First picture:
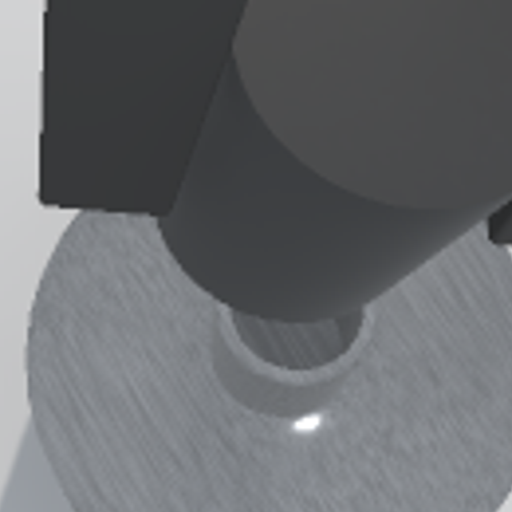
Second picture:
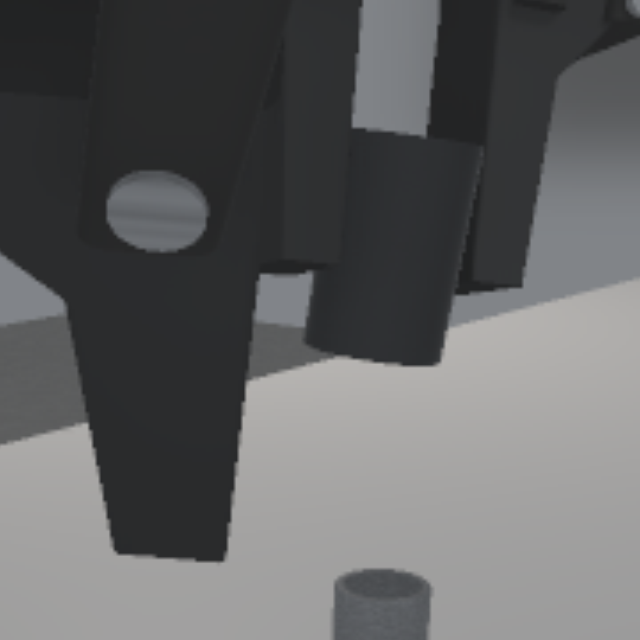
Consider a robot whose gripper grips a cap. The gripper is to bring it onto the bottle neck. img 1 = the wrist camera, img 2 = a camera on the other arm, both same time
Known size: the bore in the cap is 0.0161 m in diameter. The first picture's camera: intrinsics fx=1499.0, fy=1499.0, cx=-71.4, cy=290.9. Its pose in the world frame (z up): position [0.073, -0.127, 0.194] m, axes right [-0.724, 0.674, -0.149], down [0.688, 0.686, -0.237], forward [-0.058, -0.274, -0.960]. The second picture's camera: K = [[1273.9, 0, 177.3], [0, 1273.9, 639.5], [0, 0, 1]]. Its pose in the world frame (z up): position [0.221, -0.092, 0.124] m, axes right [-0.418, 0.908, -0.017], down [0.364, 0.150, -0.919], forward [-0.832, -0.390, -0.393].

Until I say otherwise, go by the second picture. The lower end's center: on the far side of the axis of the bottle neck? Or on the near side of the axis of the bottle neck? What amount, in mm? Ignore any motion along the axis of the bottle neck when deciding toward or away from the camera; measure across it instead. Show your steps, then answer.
The second picture: lower end at [371, 352], bottle neck at [382, 584]
The first picture: lower end at [288, 187], bottle neck at [297, 305]
Let g be the gap along the axis, d the offset away from the second picture's camera, and s the offset to the right in the second picture
s ≈ -3.3 mm
In the second picture it looks 32.8 mm out along the axis: 0.94 g + 0.35 d = 32.8
In the first picture it looks 7.7 mm out along the axis: 0.24 g + 0.96 d - 0.14 s = 7.7
Solving: g = 35.4 mm, d = -1.3 mm
=> near side, 1.3 mm
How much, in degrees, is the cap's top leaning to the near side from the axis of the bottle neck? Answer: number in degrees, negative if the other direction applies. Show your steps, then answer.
If it were straight, the cap would be seen about 80° from end-on
It's seen about 83° from end-on
Its top leans 83 - 80 = 3° to the far side, so its lower end points to the near side
=> -3
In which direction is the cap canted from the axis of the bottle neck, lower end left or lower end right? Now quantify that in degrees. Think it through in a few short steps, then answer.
Lower end at [371, 352]
20 mm back along its center line: [397, 205]
If it were straight, that would be at [377, 204]
The difference has a component of 20.7 px right
At about 7.42 px/mm, that's 20.7 / 7.42 = 2.8 mm
Its top leans asin(2.8 / 20) = 8° that way, so its lower end points left
=> left, 8°
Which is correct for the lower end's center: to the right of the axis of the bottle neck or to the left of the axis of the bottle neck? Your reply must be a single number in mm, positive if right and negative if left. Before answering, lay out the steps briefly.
Lower end at [371, 352], bottle neck at [382, 584]
Gap along the axis ≈ 35.6 mm
Pushed straight on, it lands at [361, 587]
Its miss has a component of 21.5 px left
Scale that way ≈ 6.58 px/mm
Offset = 21.5 / 6.58 = 3.3 mm
=> -3.3
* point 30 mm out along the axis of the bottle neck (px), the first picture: [332, 213]
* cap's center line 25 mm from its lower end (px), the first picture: [397, 54]
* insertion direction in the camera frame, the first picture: [0.15, 0.24, 0.96]
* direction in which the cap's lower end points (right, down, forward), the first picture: [0.00, 0.22, 0.98]
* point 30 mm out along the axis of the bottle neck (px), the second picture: [392, 390]
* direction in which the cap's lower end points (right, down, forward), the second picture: [-0.13, 0.93, 0.35]
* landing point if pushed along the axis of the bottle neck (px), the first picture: [257, 303]
